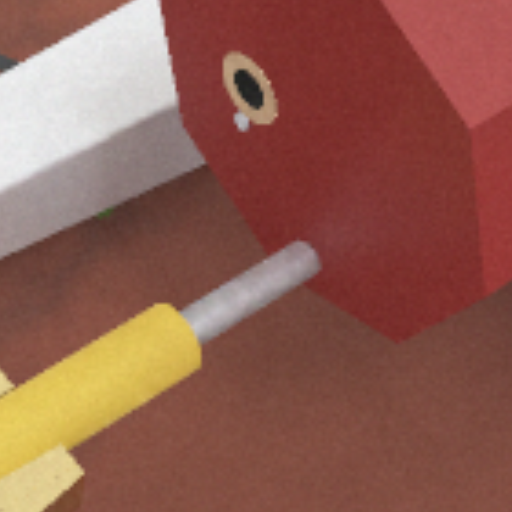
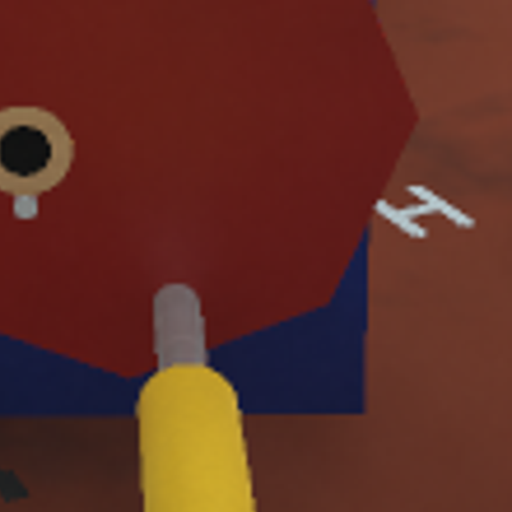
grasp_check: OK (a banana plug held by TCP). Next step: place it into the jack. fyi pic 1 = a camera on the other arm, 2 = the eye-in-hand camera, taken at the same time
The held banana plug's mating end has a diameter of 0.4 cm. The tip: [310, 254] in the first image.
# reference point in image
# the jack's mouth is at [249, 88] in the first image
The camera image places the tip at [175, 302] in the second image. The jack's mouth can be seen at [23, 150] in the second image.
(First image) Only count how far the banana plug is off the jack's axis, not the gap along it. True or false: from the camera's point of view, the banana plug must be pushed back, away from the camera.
False
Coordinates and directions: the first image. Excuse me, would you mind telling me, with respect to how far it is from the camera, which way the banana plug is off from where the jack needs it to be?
Too far from the camera
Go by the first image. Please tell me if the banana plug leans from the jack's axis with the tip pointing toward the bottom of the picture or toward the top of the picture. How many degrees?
1° down
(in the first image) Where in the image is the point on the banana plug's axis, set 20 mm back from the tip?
[161, 346]
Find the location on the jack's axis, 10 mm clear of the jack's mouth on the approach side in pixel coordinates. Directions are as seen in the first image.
[172, 132]
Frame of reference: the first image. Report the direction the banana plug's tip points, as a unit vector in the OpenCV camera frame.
[0.81, -0.43, 0.40]
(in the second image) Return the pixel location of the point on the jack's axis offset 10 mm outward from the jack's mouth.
[20, 203]
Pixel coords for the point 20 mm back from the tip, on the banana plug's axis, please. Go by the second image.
[189, 422]
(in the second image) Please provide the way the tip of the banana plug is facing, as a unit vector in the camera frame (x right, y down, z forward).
[0.03, -0.27, 0.96]
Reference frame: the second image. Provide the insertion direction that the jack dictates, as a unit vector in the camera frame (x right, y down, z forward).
[0.04, -0.31, 0.95]
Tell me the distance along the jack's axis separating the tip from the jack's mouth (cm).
0.02
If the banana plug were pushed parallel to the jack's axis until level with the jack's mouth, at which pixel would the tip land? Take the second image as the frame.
[175, 301]
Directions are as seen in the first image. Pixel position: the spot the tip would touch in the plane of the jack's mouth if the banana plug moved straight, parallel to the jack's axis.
[311, 254]
